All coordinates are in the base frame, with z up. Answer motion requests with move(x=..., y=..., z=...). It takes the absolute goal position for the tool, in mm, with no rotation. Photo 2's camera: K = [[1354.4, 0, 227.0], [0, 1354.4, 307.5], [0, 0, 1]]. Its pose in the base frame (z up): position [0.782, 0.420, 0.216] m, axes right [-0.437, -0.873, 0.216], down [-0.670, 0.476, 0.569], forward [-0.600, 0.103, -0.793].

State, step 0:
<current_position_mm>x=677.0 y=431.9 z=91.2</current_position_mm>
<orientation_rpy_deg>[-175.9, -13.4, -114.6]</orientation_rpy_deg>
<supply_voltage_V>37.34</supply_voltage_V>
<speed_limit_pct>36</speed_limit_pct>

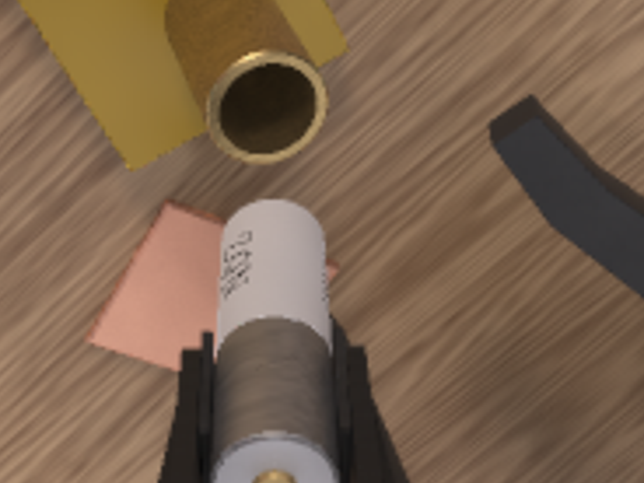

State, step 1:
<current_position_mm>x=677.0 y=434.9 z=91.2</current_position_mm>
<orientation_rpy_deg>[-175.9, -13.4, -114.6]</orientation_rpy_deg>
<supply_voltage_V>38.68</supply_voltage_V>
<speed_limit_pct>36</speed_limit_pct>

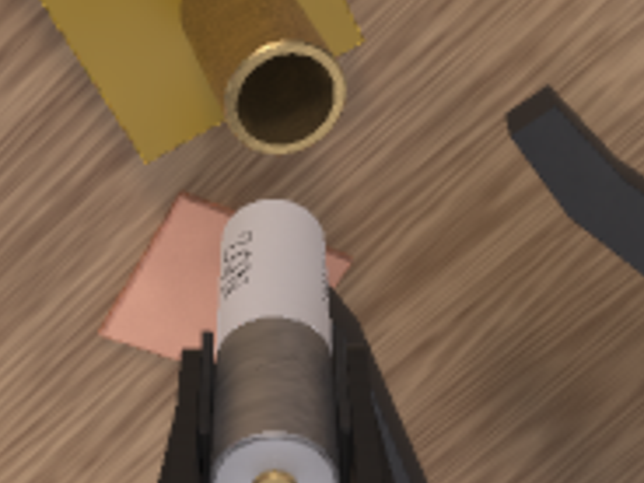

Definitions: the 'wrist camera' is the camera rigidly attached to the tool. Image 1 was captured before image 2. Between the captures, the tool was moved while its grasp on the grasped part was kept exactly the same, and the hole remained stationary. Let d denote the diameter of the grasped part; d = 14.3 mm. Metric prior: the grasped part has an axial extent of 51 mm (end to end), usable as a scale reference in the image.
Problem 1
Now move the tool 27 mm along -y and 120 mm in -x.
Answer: move(x=557.0, y=407.9, z=91.2)
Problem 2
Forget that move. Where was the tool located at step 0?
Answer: x=677.0 y=431.9 z=91.2
